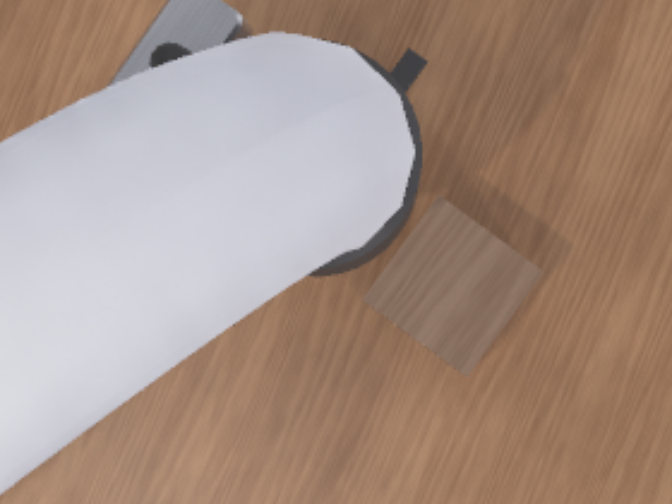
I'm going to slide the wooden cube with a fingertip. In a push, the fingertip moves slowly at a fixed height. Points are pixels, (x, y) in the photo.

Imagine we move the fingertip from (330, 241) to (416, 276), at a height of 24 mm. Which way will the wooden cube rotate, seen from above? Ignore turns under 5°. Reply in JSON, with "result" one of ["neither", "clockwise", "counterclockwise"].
{"result": "neither"}
